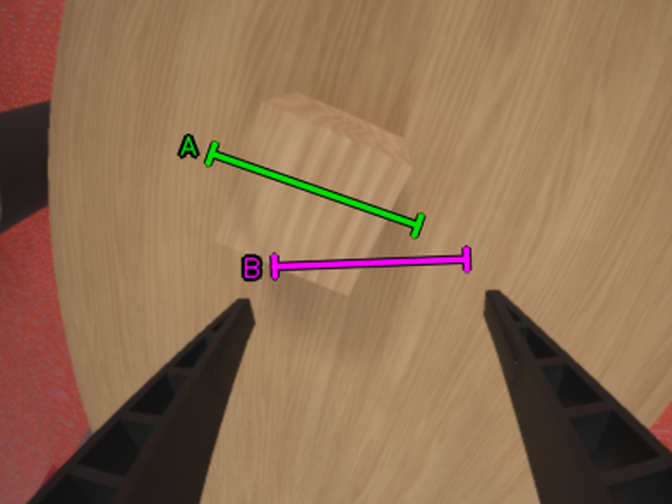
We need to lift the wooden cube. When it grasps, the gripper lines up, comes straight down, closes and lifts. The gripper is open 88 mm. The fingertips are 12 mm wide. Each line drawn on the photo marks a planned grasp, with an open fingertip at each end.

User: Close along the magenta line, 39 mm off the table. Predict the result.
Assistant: It slips out as the fingers close.
